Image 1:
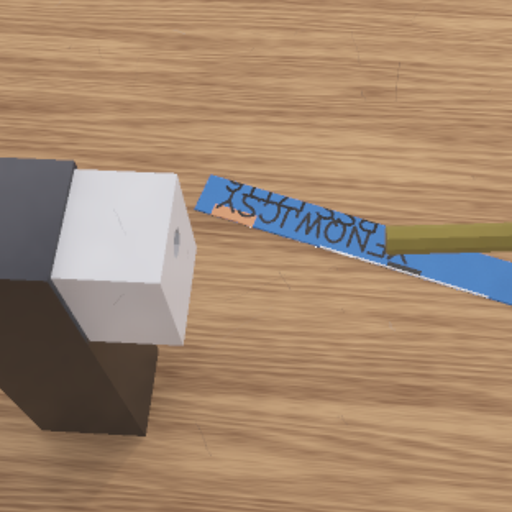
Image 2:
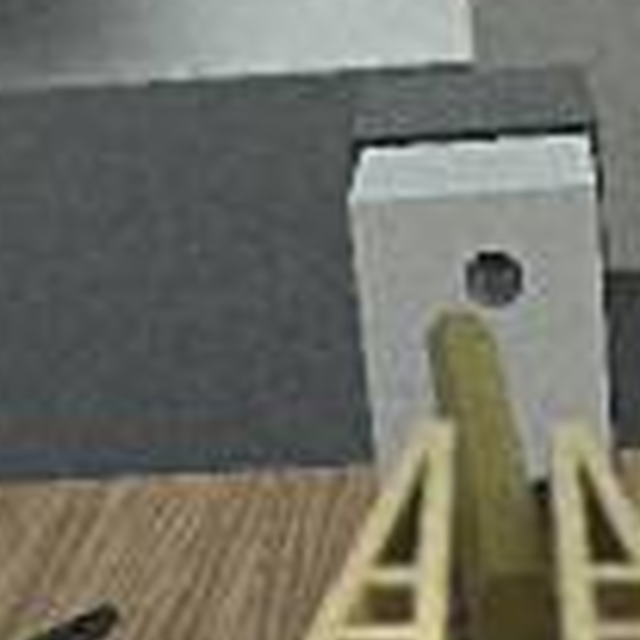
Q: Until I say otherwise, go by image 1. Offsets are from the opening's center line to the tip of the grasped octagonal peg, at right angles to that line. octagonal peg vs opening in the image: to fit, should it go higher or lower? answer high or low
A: low

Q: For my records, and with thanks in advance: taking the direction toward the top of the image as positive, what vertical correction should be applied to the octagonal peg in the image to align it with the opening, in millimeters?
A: -3 mm

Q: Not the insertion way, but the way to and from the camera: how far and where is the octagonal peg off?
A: 11 mm too close to the camera

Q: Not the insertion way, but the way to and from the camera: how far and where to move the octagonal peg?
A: 11 mm farther from the camera

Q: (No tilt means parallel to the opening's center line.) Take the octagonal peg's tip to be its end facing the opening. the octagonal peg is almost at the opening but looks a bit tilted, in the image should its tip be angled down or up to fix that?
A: its tip should be angled up.
